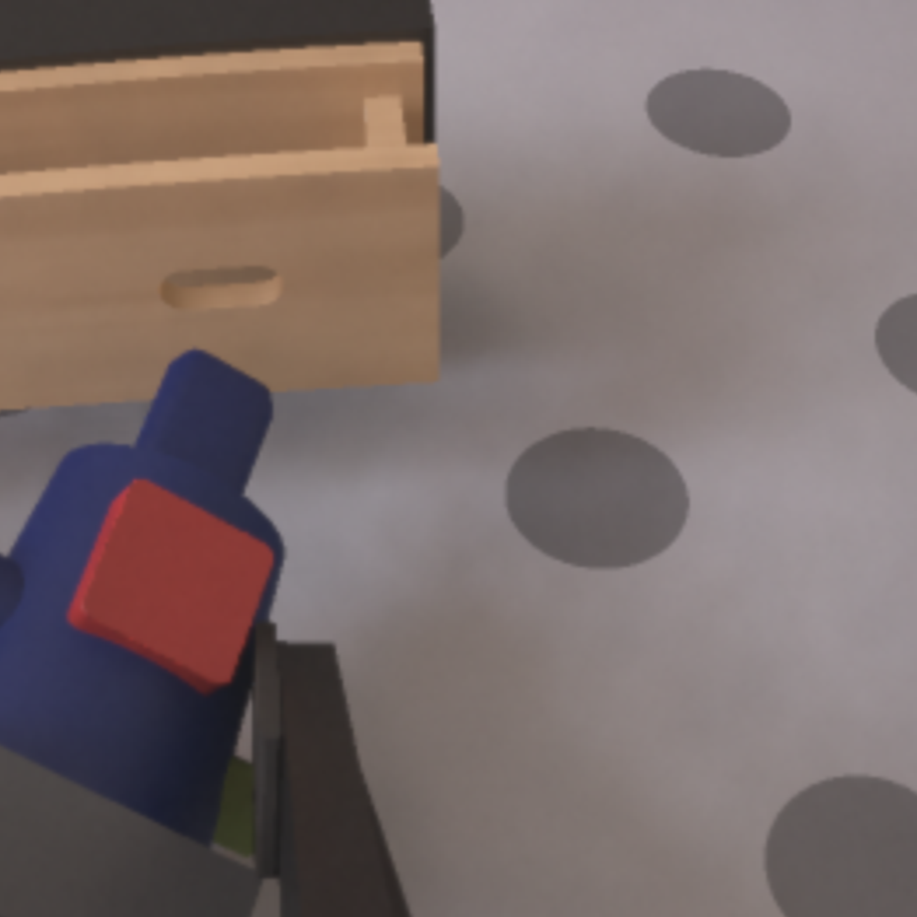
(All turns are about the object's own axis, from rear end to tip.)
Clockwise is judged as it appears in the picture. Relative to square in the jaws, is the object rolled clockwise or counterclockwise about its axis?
clockwise
